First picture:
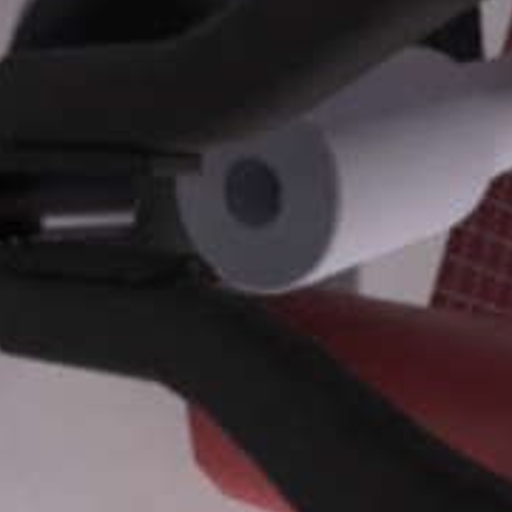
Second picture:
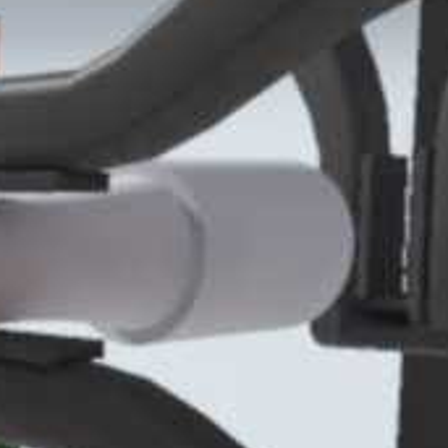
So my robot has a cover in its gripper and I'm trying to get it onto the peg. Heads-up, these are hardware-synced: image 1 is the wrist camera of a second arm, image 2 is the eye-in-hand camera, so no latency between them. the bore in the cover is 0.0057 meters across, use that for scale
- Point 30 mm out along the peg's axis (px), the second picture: (76, 302)
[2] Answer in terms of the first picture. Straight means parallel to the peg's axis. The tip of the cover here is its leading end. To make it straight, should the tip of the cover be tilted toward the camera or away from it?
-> The tip should be tilted 6° away from the camera.
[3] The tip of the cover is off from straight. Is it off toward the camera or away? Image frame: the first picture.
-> toward
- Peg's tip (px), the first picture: (120, 200)
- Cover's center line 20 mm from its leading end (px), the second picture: (137, 252)
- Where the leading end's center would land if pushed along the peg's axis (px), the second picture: (336, 251)
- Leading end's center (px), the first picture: (252, 192)
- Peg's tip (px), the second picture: (324, 320)
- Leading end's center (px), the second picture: (280, 245)
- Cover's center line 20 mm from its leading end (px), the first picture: (403, 144)
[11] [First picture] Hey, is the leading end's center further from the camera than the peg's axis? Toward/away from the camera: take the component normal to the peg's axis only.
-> No
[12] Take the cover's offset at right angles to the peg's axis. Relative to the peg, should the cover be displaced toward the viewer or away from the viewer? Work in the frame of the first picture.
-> Away from the viewer
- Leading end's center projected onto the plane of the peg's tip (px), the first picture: (179, 196)
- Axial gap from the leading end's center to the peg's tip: 7.4 mm
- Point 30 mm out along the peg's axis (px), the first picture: (384, 189)
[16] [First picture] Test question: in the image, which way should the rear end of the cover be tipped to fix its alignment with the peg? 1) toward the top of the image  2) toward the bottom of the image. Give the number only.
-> 2
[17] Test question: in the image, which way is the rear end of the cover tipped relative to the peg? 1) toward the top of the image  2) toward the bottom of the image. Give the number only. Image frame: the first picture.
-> 1
